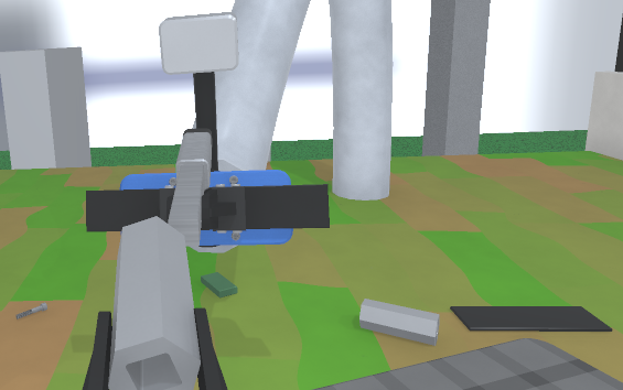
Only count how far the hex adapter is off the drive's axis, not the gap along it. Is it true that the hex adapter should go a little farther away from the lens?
No
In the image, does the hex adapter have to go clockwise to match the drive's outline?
Yes.
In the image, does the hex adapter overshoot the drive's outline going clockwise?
No.
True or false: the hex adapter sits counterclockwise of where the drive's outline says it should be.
True.
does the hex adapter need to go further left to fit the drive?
no
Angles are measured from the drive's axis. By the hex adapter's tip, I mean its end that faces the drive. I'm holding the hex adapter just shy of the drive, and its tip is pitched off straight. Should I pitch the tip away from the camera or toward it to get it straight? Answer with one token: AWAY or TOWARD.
AWAY
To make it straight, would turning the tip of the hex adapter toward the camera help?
No
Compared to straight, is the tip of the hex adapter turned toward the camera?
Yes
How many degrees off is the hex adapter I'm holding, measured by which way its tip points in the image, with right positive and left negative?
-9°
